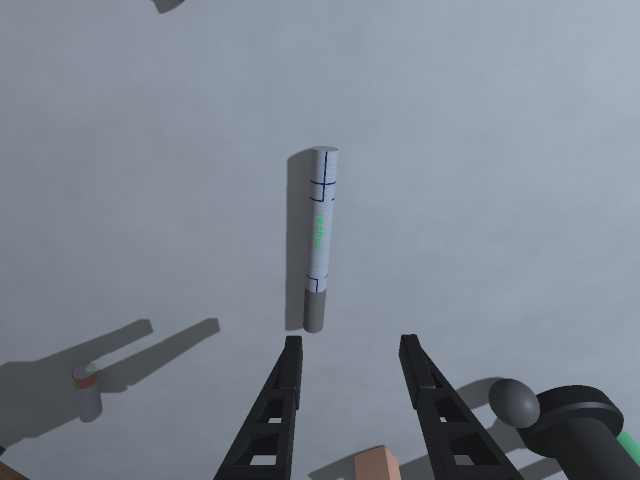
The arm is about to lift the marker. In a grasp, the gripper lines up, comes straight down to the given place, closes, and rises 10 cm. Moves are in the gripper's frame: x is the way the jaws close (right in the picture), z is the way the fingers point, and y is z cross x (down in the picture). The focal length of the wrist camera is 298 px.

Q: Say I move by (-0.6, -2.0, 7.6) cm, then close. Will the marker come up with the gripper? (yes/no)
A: no
